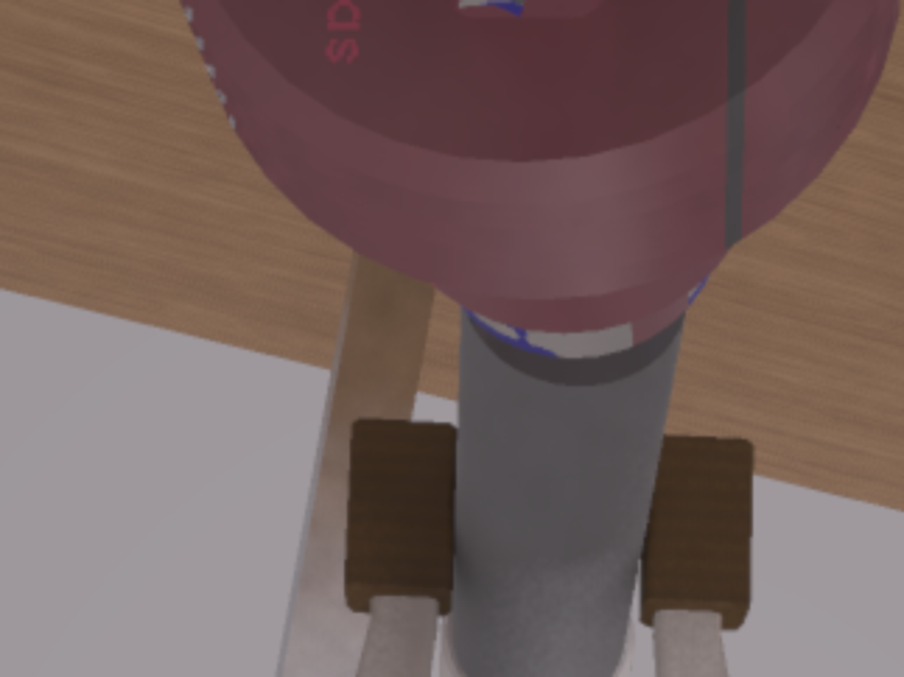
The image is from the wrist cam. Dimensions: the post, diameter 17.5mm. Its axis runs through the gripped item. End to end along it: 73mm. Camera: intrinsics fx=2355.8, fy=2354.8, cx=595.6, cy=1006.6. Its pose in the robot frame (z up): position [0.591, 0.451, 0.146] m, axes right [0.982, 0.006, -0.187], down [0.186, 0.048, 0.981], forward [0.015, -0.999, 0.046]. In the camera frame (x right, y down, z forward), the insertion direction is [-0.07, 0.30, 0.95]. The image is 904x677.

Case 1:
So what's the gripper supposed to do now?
Tilt the gripped item's rear end 6° right and 11° to the far side, pivoting on its leading end. Then slide it straight on.
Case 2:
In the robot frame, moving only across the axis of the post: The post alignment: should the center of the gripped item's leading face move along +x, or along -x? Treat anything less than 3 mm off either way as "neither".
neither
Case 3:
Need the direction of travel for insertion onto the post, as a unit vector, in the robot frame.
[0.00, -0.94, 0.35]
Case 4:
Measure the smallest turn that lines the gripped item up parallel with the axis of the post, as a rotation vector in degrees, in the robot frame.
[-11, -2, -5]
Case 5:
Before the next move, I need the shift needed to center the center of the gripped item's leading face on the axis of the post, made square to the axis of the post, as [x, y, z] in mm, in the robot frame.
[0.4, 0.0, -0.1]
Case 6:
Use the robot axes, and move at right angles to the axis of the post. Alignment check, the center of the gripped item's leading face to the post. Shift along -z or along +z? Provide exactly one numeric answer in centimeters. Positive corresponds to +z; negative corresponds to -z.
0.0
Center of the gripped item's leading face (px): (576, 218)
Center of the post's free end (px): (575, 287)
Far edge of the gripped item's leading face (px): (588, 80)
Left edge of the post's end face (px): (462, 273)
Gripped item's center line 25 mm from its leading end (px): (555, 35)
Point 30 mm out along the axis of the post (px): (604, 14)
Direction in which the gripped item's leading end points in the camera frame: [0.05, 0.13, 0.99]
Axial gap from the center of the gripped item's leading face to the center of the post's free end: 0.8 cm
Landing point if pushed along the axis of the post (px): (569, 286)
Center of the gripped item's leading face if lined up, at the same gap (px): (582, 219)
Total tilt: 12°
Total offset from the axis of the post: 0.0 cm
